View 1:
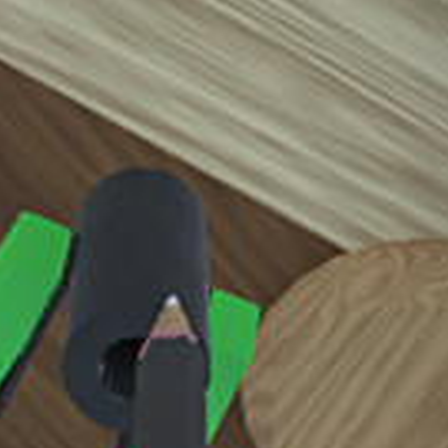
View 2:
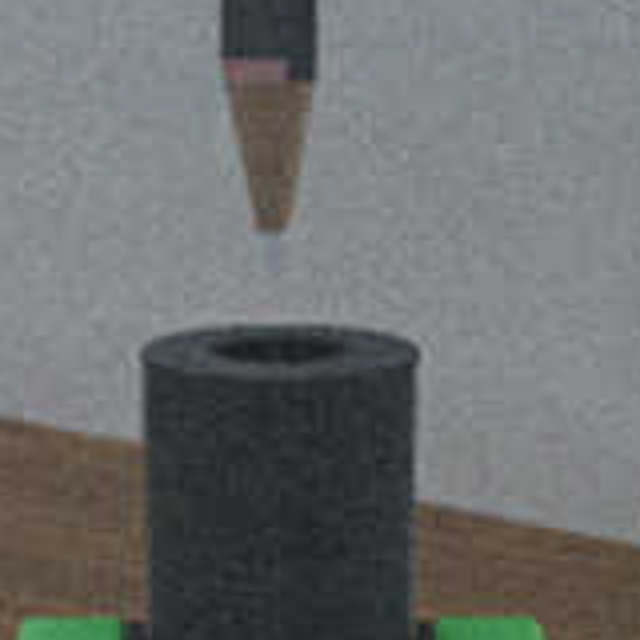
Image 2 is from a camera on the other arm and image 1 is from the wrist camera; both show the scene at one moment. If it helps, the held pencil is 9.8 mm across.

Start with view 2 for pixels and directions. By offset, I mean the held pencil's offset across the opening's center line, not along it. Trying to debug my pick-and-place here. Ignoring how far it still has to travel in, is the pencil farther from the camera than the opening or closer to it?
Farther
